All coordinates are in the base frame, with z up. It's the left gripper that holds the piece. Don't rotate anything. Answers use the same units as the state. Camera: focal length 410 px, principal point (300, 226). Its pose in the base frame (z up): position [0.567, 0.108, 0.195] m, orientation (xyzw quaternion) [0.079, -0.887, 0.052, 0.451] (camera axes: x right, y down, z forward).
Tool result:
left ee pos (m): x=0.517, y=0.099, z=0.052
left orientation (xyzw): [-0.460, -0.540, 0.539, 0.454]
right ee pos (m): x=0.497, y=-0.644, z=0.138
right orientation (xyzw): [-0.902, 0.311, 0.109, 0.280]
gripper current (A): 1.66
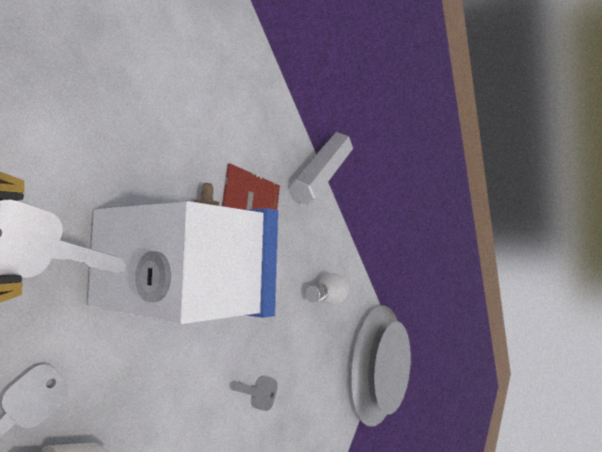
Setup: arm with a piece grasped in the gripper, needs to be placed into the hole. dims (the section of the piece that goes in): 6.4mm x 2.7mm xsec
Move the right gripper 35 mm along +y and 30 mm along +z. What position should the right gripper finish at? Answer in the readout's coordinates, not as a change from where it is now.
x=0.497, y=-0.609, z=0.168

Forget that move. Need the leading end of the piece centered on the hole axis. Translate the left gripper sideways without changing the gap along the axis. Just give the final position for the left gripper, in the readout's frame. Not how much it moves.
x=0.517, y=0.102, z=0.053
